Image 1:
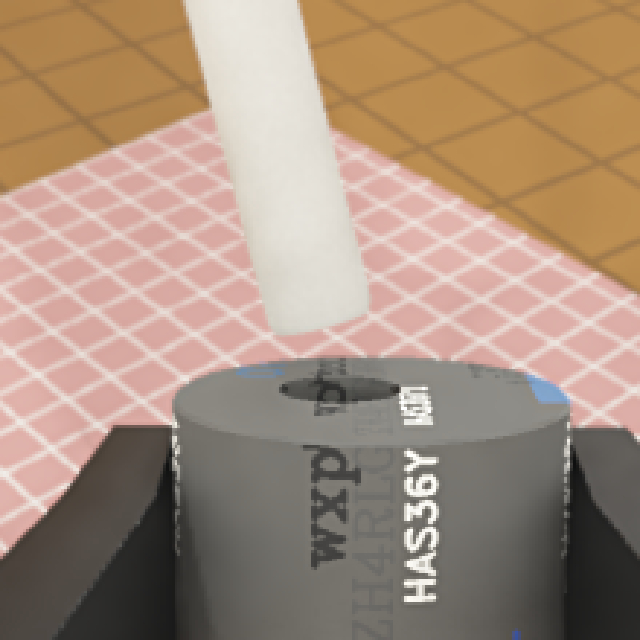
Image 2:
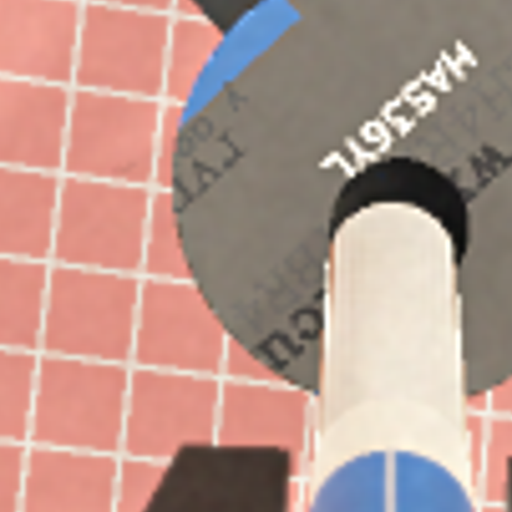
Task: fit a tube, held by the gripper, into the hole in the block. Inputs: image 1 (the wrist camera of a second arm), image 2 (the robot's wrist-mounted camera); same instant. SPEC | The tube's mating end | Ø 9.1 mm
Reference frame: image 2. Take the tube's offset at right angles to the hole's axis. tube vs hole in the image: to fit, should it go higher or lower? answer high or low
high
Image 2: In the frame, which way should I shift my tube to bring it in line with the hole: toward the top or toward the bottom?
top
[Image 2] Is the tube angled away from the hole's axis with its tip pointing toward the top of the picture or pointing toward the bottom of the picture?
Up
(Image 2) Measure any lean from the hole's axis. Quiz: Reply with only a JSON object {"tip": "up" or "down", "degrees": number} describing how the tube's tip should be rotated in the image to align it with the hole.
{"tip": "down", "degrees": 12}
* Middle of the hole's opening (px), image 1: [339, 389]
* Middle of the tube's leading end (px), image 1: [322, 322]
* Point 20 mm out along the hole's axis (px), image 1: [340, 153]
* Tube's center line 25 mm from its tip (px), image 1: [248, 34]
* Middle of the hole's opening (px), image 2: [399, 228]
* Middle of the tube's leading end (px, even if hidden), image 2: [391, 259]
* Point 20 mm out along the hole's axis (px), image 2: [360, 247]
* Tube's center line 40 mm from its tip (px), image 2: [391, 457]
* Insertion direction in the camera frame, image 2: [0.13, -0.11, 0.99]
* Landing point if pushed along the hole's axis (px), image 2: [401, 254]
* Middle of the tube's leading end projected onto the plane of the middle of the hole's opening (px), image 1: [322, 386]
